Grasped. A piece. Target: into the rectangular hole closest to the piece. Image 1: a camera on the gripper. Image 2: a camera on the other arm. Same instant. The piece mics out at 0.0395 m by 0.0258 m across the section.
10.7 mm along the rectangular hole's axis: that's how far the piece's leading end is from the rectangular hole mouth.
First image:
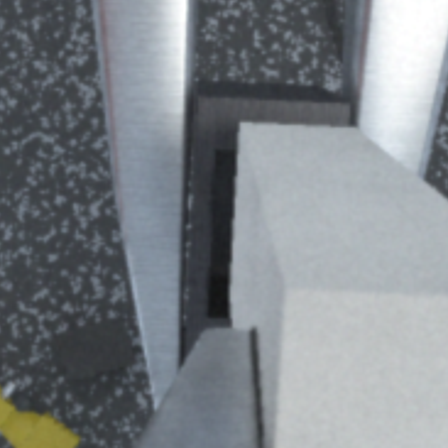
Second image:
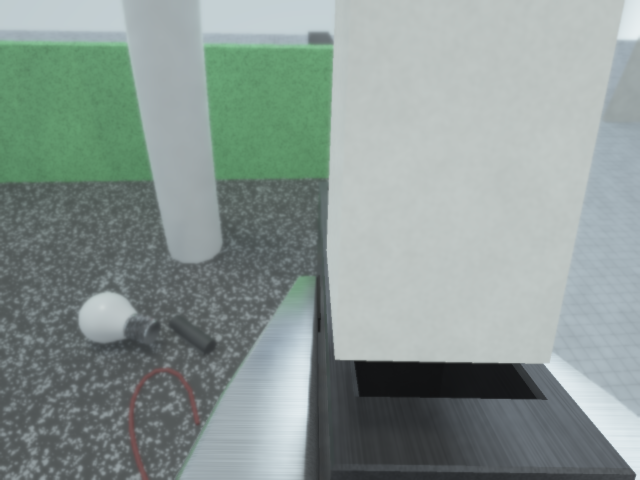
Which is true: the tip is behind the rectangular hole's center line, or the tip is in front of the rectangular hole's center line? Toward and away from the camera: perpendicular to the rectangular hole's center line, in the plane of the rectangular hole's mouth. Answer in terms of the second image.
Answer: in front
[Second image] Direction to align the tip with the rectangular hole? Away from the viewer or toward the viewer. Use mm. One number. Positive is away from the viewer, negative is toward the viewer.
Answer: 9.3
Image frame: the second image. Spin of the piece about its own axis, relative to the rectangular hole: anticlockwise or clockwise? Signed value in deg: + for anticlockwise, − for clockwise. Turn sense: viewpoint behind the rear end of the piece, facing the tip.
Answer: 0
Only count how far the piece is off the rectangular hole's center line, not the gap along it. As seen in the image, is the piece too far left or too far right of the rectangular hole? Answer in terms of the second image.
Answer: Too far left
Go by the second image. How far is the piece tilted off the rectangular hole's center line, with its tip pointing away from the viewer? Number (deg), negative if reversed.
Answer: -1
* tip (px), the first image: (292, 212)
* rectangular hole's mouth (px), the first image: (267, 239)
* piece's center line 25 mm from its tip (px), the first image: (301, 235)
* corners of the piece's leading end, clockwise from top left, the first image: (239, 122), (356, 127), (342, 300), (230, 294)
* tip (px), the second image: (408, 292)
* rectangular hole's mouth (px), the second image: (418, 324)
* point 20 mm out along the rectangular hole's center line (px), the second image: (429, 223)
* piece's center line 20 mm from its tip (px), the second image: (420, 169)
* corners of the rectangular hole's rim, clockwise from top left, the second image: (342, 279), (455, 281), (539, 395), (359, 393)
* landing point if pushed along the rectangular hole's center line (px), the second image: (403, 349)
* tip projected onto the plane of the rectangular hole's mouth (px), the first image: (288, 205)
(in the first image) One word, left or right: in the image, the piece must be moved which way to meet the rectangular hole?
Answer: left
